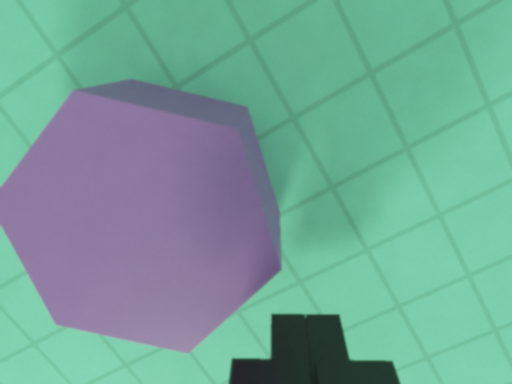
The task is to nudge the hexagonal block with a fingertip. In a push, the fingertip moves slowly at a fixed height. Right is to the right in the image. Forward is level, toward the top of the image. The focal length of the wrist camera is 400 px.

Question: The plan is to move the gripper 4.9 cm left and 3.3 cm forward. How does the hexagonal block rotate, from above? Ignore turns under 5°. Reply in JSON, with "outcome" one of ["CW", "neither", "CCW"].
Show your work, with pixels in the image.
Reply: The push goes from (304, 323) to (159, 234).
In the image, it goes mostly left.
The center of mass is at (158, 208). Projected to the push's height, it's at (161, 204).
The push's line passes below the center of mass.
Pushing left, below the center of mass, turns it clockwise.
Answer: {"outcome": "CW"}
